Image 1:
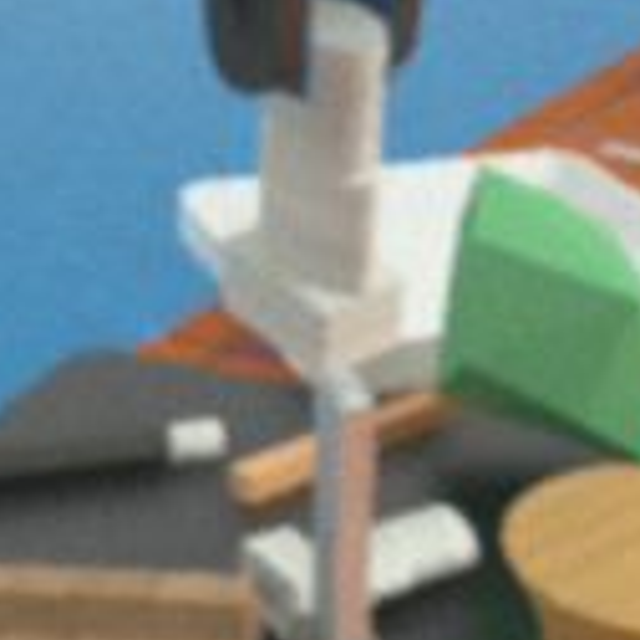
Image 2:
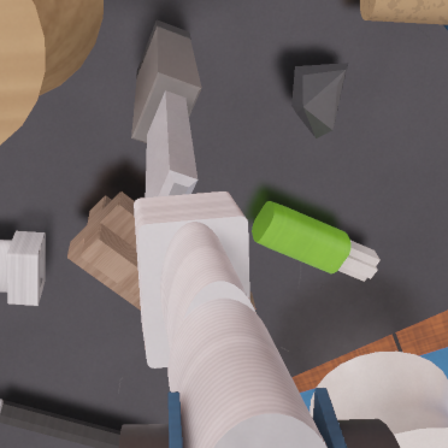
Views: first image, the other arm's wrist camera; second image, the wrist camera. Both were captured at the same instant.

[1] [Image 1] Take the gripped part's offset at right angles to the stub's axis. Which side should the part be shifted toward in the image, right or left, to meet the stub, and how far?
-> Right, 5.5 mm
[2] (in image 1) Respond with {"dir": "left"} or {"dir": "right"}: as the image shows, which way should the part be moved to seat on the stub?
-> {"dir": "right"}
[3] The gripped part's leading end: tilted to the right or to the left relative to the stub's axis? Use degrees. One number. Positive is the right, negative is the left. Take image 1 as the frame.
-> -2
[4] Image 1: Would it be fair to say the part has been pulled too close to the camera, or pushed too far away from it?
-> pushed
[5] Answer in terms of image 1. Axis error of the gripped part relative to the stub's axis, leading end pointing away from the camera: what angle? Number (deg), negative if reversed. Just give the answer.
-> 12
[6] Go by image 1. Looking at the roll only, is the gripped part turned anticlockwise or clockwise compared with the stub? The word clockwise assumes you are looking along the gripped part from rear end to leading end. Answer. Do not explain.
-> Anticlockwise
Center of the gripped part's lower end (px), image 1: (311, 323)
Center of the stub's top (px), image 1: (344, 380)
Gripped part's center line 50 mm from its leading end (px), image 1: (327, 33)
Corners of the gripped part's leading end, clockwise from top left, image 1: (219, 303), (304, 270), (404, 343), (318, 380)
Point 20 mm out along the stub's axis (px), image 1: (347, 262)
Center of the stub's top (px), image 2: (170, 207)
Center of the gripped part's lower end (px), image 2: (185, 260)
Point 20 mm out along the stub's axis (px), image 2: (174, 273)
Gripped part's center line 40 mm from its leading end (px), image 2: (237, 416)
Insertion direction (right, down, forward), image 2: [0.02, -0.38, 0.93]
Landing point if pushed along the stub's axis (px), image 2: (183, 234)
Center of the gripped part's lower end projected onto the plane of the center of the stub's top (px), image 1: (310, 371)
